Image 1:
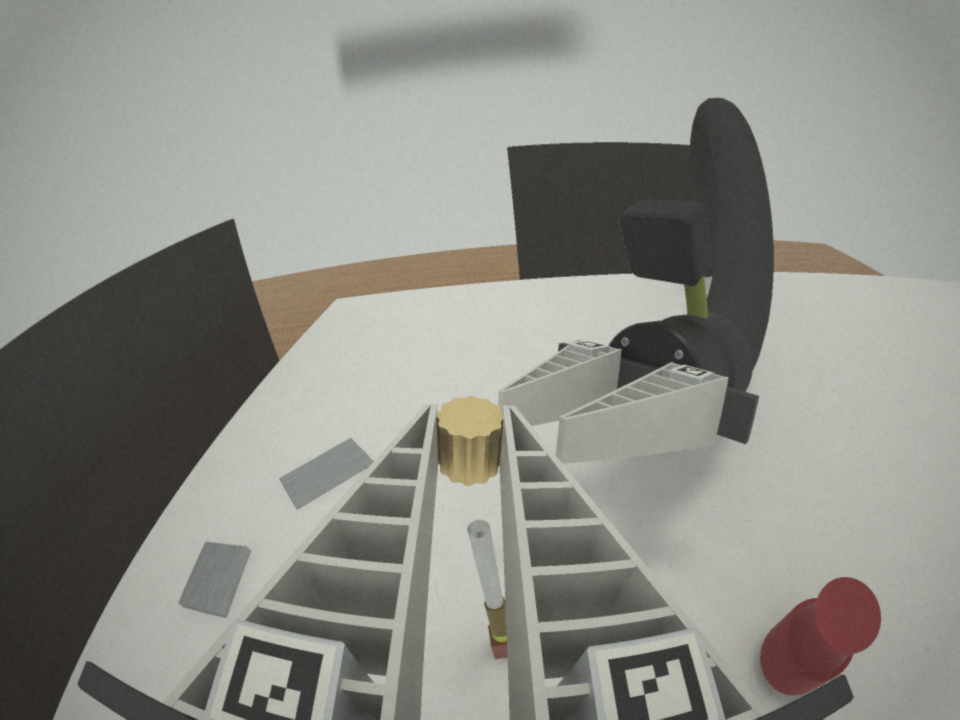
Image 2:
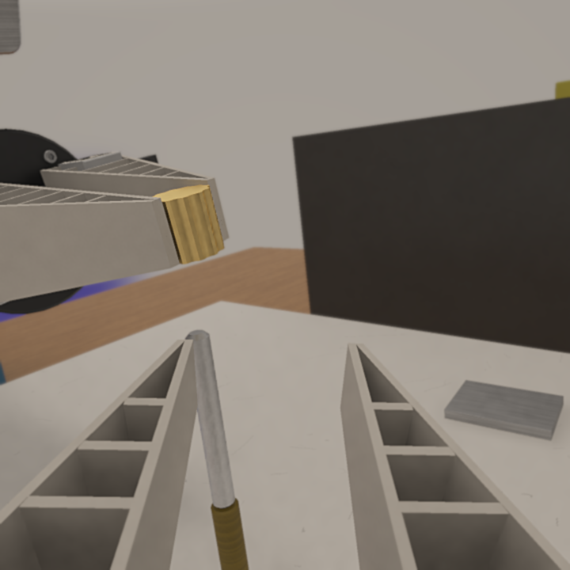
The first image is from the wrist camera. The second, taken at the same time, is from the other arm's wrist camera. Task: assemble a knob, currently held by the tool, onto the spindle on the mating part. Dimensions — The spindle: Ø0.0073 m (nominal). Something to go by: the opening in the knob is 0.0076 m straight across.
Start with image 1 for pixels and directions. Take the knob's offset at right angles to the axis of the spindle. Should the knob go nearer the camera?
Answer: Yes
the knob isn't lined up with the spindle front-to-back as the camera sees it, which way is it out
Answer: back, away from the camera
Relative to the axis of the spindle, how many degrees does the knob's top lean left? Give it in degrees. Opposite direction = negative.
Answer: -8
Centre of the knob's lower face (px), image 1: [469, 462]
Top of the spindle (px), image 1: [478, 526]
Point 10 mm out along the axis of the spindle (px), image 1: [474, 506]
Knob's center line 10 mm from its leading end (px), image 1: [469, 436]
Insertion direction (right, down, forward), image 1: [0.12, 0.86, 0.50]
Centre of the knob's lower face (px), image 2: [194, 253]
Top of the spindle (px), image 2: [196, 332]
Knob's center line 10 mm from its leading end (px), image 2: [184, 218]
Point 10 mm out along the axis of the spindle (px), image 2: [191, 299]
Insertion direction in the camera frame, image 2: [0.11, 0.96, 0.25]
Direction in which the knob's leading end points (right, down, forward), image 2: [0.19, 0.91, 0.36]
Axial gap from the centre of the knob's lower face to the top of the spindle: 24.0 mm
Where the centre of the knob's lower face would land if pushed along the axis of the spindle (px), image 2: [207, 334]
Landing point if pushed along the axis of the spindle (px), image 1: [479, 514]
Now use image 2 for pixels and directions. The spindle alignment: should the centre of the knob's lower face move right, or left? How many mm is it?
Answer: 2.9 mm left
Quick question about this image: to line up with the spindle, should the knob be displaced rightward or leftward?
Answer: It should be displaced leftward.
